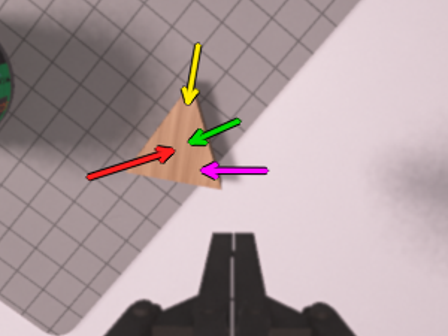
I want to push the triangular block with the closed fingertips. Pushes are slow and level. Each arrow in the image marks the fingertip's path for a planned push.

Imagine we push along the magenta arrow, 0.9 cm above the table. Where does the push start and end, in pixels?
From (265, 170) to (203, 170)

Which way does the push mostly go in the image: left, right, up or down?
left

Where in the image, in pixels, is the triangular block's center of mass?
(180, 146)

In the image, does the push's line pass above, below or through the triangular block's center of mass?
Below it

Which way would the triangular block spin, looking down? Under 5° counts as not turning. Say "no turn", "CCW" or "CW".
CW
